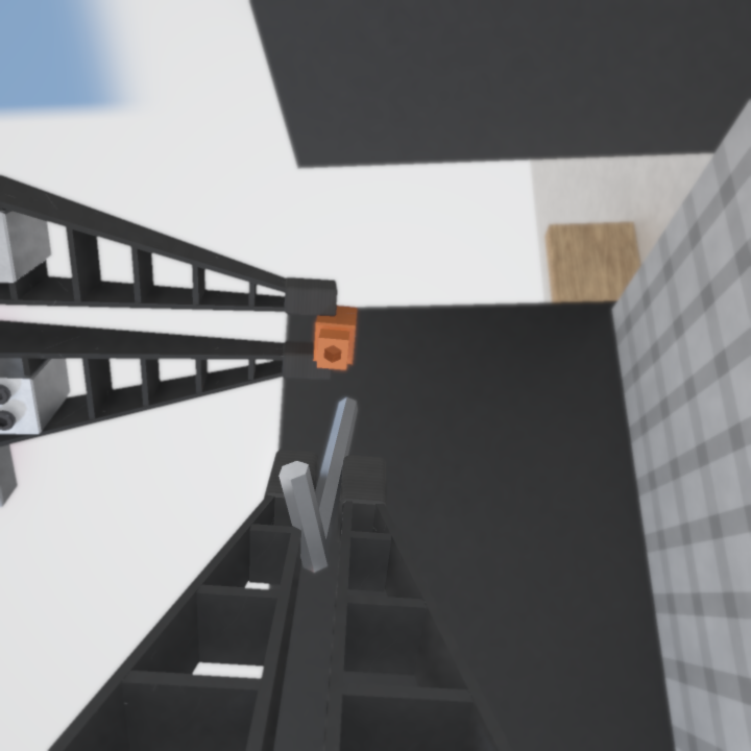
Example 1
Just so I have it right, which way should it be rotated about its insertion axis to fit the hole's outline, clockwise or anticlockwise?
Clockwise
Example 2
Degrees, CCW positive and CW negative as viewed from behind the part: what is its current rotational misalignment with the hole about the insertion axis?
13°
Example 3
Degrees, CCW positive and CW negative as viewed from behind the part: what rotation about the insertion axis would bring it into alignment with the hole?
-13°
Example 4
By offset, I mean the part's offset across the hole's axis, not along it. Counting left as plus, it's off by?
-5.6 mm
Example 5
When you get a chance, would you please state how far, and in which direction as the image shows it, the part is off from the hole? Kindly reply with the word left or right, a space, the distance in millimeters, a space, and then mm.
right 5.6 mm
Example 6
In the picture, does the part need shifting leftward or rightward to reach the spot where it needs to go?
It needs shifting leftward.
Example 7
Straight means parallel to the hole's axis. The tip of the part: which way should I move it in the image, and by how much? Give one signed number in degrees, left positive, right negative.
4°
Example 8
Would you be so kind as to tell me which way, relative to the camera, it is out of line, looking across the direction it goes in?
Away from the camera
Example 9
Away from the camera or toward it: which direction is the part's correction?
Toward the camera.
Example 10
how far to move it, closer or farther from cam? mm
closer, 2.0 mm
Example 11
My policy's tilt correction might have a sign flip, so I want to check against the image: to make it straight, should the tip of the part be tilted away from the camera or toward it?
The tip should be tilted away from the camera.
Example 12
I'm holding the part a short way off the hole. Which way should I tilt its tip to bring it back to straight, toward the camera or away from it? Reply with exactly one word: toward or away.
away
